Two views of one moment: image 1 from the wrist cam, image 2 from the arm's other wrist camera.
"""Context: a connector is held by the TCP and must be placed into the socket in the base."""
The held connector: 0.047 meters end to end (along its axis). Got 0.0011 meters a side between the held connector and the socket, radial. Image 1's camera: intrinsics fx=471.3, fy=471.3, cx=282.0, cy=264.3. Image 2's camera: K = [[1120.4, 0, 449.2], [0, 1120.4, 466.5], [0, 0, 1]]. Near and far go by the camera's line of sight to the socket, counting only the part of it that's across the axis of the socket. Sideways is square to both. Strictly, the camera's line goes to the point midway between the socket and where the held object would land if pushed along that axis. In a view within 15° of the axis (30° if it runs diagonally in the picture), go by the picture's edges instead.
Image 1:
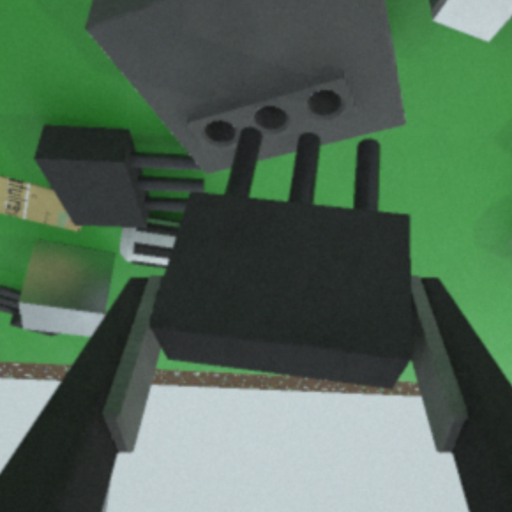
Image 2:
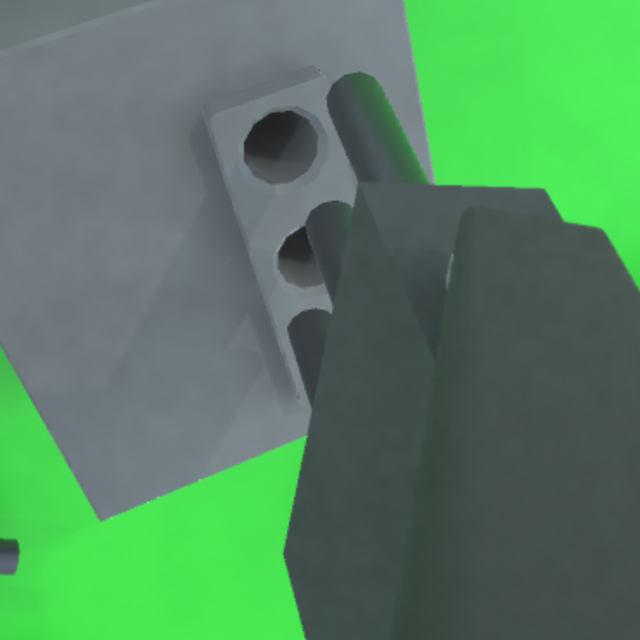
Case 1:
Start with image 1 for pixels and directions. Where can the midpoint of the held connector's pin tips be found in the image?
[309, 141]

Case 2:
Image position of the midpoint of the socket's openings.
[270, 120]

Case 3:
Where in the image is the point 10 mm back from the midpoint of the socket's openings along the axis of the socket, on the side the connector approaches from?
[270, 157]

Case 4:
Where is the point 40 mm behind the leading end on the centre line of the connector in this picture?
[284, 317]

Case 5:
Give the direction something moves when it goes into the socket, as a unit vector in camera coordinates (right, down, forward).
[0.00, -0.89, 0.45]

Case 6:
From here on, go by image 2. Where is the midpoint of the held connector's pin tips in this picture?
[331, 223]

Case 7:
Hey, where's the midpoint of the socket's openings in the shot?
[314, 260]

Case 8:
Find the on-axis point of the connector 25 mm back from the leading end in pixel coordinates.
[409, 422]

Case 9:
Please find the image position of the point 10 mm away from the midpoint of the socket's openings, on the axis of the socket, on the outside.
[350, 314]

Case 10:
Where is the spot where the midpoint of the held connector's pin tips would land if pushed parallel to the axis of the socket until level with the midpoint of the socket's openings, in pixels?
[303, 184]

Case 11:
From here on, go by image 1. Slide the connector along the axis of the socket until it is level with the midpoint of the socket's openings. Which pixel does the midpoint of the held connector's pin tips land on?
[308, 113]

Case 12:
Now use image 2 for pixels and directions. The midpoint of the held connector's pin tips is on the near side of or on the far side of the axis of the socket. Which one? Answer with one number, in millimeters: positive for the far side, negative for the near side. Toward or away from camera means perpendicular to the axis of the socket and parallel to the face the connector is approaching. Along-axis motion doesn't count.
-8

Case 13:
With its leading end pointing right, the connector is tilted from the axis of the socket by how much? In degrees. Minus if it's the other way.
9

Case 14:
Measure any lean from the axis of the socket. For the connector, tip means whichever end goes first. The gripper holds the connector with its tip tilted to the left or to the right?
The tip is tilted to the right.

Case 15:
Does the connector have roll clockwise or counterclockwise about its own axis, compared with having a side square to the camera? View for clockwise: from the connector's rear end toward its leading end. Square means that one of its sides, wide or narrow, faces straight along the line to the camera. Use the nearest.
Clockwise

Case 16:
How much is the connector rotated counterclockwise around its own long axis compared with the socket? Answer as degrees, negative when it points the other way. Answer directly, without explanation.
-20

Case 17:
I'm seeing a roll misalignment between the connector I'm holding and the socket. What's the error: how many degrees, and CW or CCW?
20° CW

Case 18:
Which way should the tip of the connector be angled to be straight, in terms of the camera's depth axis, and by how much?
Away from the camera, 3°

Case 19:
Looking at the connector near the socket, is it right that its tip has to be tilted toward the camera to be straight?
No

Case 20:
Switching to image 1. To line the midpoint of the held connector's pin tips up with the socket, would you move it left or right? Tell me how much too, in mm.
Left, 8 mm

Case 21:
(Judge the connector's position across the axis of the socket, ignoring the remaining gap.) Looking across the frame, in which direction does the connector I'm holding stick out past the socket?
To the right.
